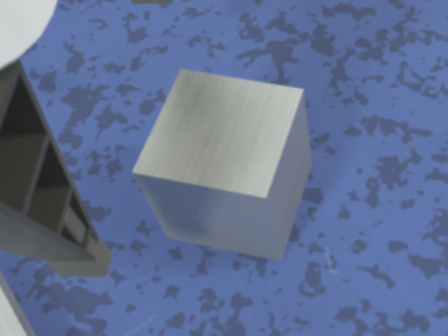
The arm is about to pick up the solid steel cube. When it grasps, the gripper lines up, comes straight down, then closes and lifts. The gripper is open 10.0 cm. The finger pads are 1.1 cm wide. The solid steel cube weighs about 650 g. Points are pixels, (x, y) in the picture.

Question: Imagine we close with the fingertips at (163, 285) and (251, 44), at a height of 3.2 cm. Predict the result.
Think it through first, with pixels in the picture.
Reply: Way in: clear.
The fingers overlap it by 1.2 cm from their tips.
Width at the pads: 4.3 cm
Once gripped, the pads press on it head-on.
Weight: about 650 g
Center of mass: (232, 167), 0.5 cm horizontally from the middle of where it's gripped
The pads can hold that.
Answer: It's held firmly, and lifts cleanly.
